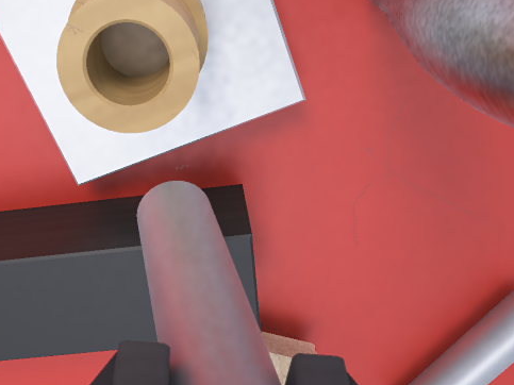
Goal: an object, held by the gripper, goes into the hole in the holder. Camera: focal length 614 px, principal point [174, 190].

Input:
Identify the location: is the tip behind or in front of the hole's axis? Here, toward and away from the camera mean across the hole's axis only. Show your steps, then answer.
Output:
Tip at [174, 214], hole at [127, 65]
Gap along the axis ≈ 3.7 mm
Pushed straight in, it lands at [174, 204]
Its miss has a component of 129.7 px away from the viewer
Scale that way ≈ 5.5 px/mm
Offset = 129.7 / 5.5 = 23.6 mm
So: Behind
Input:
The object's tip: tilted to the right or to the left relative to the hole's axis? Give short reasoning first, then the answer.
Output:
Tip at [174, 214]
30 mm back along its center line: [205, 327]
If it were straight, that would be at [169, 319]
The difference has a component of 37.5 px to the right
At about 7.64 px/mm, that's 37.5 / 7.64 = 4.9 mm
Its back end leans asin(4.9 / 30) = 9° that way, so its tip points to the left
So: Left
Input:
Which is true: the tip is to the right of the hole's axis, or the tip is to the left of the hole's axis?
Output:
Right
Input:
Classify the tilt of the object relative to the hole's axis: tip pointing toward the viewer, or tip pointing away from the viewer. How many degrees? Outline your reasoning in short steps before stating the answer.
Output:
Tip at [174, 214]
30 mm back along its center line: [205, 327]
If it were straight, that would be at [169, 319]
The difference has a component of 4.7 px away from the viewer
At about 6.27 px/mm, that's 4.7 / 6.27 = 0.7 mm
Its back end leans asin(0.7 / 30) = 1° that way, so its tip points toward the viewer
So: Toward, 1°
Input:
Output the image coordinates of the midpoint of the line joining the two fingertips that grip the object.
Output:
[225, 378]
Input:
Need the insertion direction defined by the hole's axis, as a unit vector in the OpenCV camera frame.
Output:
[0.02, -0.42, 0.91]
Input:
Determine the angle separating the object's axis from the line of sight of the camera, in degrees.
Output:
31°
